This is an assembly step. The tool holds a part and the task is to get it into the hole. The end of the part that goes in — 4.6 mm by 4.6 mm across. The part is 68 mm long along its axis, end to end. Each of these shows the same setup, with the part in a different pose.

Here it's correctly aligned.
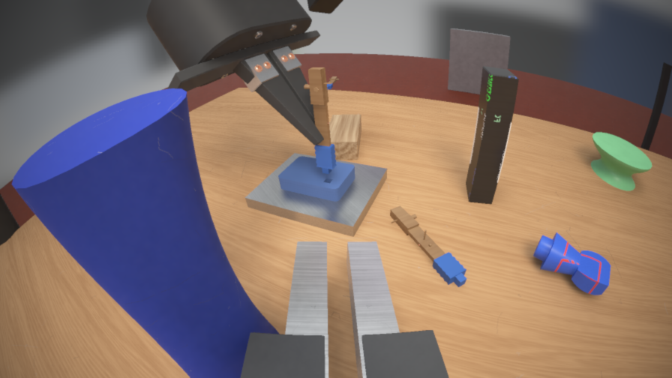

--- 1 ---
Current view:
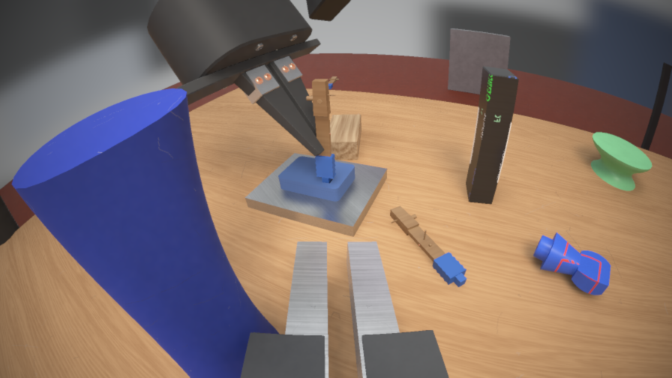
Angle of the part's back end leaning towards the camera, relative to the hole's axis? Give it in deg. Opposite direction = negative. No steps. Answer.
0.9

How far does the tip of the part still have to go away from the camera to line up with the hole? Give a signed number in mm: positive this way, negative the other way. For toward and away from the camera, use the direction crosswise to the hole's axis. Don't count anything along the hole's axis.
0.5

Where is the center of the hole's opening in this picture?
(328, 180)

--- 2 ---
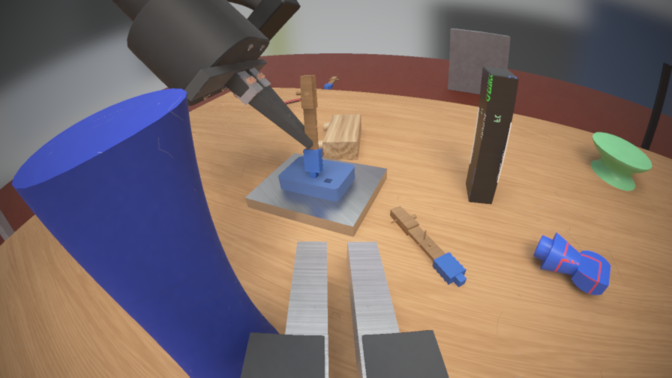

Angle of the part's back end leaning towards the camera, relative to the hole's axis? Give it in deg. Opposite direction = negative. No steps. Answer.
-10.0

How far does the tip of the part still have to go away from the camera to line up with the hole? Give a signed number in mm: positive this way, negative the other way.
-6.1

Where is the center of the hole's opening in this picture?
(328, 180)

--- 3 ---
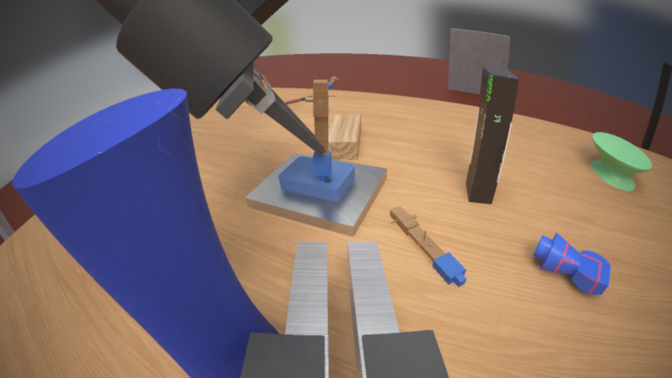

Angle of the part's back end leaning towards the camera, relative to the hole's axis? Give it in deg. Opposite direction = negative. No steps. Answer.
5.3

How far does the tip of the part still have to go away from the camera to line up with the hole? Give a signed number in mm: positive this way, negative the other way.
-2.6

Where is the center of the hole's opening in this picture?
(328, 180)

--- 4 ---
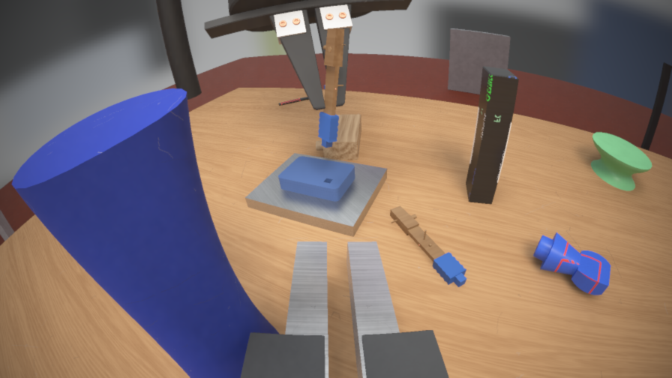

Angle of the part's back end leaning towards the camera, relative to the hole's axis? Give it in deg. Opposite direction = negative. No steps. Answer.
-5.7

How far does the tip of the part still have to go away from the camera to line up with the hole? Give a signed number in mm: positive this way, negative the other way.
8.4

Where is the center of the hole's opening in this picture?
(328, 180)

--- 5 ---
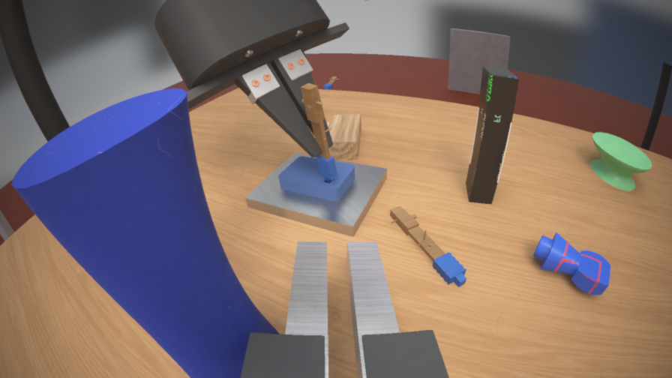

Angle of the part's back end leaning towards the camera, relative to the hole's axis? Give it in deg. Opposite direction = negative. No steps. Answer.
8.6

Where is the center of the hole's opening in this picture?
(328, 180)

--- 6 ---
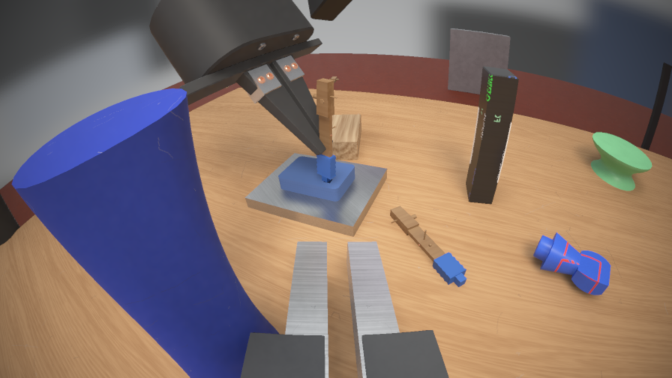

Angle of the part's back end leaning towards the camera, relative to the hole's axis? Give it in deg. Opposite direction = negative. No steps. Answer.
2.6

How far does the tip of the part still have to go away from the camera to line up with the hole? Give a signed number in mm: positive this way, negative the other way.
-0.4

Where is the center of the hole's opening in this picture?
(328, 180)

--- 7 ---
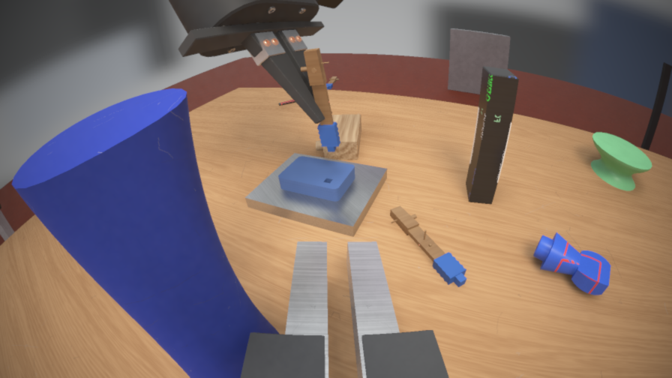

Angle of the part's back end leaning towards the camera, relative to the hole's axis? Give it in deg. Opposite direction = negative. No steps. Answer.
4.0

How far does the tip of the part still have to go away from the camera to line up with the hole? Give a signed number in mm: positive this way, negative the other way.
-9.4

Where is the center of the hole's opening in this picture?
(328, 180)
